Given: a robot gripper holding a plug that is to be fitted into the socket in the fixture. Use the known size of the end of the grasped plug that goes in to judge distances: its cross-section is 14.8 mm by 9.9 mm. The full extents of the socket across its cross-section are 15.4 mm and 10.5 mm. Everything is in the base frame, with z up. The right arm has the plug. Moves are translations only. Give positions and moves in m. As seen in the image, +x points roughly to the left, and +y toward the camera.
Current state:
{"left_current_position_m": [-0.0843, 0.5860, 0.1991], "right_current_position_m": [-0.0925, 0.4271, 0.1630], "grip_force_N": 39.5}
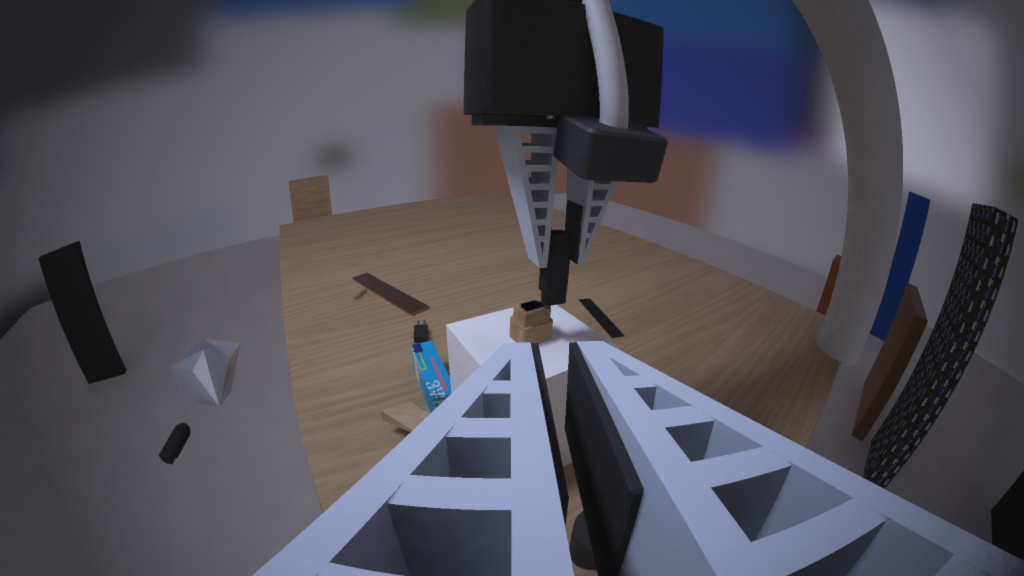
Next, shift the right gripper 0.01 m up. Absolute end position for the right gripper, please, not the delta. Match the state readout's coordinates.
[-0.0925, 0.4271, 0.1730]
